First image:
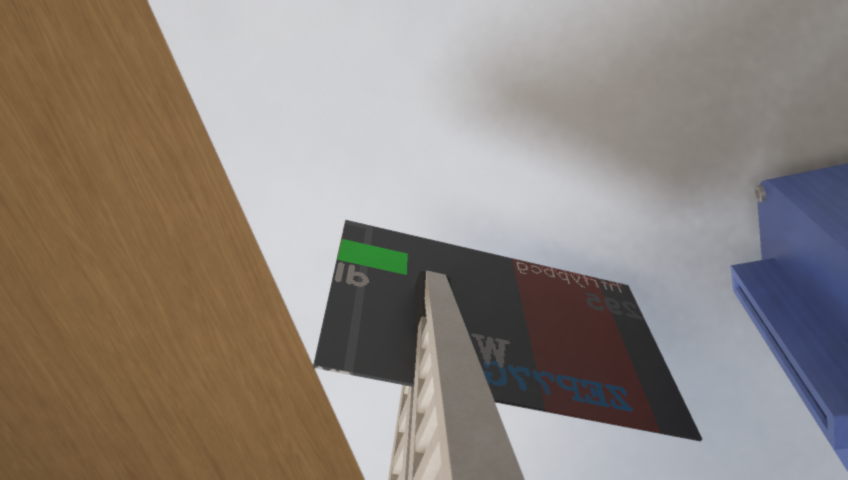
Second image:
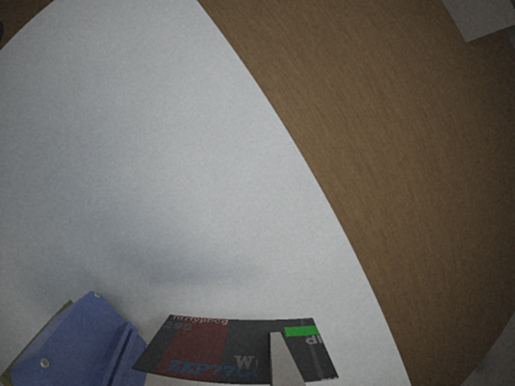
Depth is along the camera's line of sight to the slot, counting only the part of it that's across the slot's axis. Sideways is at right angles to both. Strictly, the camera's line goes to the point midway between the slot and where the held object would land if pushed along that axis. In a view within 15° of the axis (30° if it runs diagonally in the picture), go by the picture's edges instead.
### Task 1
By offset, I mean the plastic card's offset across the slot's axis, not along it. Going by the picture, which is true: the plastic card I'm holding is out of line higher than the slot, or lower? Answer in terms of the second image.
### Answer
higher
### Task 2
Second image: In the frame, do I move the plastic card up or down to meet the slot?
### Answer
down
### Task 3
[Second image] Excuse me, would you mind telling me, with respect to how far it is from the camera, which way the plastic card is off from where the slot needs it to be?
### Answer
Too far from the camera
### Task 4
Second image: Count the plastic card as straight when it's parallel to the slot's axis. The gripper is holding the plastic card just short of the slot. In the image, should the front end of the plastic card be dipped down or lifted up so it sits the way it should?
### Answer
down
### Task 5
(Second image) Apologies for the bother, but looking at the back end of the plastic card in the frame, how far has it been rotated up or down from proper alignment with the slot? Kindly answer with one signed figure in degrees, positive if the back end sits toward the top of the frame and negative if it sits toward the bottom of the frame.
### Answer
-34.3°
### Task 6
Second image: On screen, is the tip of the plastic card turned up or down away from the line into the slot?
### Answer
up
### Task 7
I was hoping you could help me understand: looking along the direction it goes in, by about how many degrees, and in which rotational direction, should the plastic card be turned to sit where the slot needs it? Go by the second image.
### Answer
8.6° counterclockwise
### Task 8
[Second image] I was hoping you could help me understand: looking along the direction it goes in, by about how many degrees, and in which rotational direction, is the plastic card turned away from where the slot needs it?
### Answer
8.6° clockwise
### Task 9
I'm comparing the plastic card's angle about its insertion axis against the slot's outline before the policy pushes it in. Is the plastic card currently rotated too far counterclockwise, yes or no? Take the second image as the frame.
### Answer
No.
